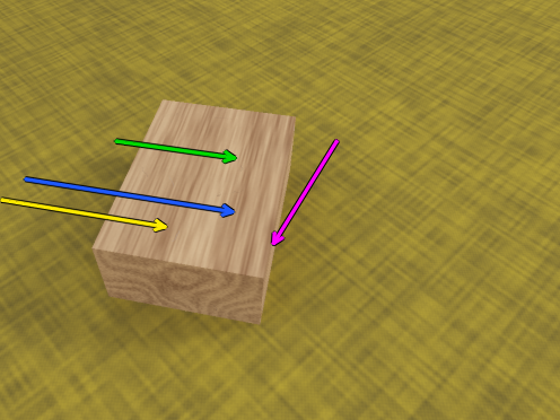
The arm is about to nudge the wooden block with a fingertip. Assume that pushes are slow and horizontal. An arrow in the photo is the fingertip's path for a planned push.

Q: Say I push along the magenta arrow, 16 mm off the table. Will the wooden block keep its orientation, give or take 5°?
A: No
